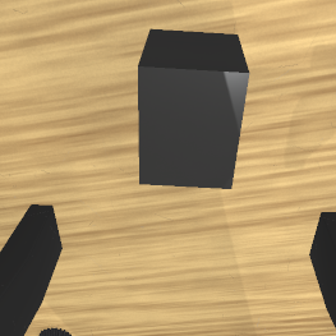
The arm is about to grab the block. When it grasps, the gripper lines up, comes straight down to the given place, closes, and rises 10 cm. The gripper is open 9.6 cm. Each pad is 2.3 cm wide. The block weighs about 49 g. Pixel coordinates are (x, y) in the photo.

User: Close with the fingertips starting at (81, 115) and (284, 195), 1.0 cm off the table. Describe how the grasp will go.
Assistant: It slips out as the fingers close.
